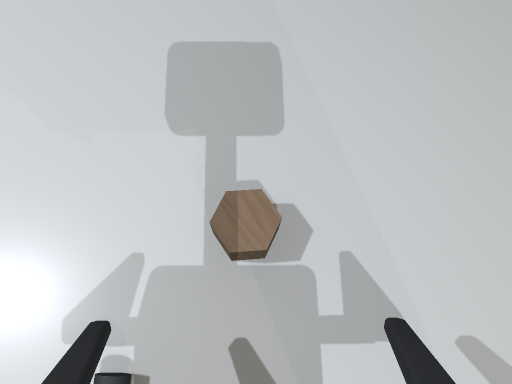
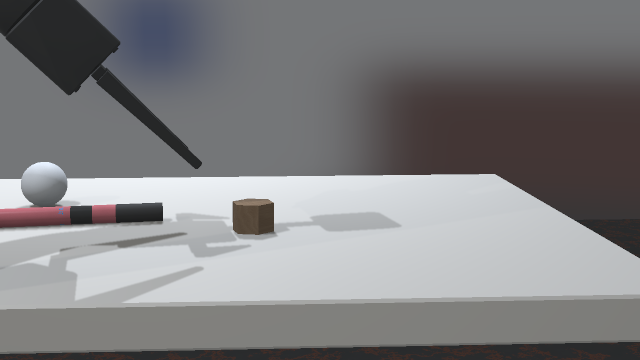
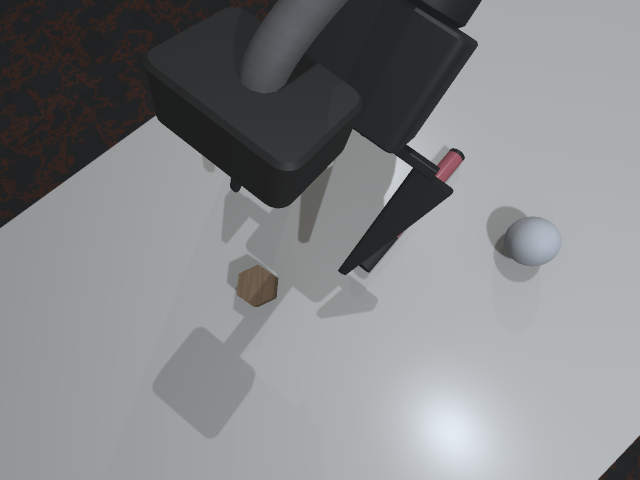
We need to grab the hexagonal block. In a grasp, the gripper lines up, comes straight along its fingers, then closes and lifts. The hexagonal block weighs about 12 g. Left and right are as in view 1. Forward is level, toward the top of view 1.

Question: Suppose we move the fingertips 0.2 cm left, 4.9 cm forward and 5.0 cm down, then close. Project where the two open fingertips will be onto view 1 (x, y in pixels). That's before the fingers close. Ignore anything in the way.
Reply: (149, 226) and (338, 225)

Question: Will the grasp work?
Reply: Yes

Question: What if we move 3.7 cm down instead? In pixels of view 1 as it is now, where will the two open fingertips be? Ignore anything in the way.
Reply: (138, 326) and (357, 324)
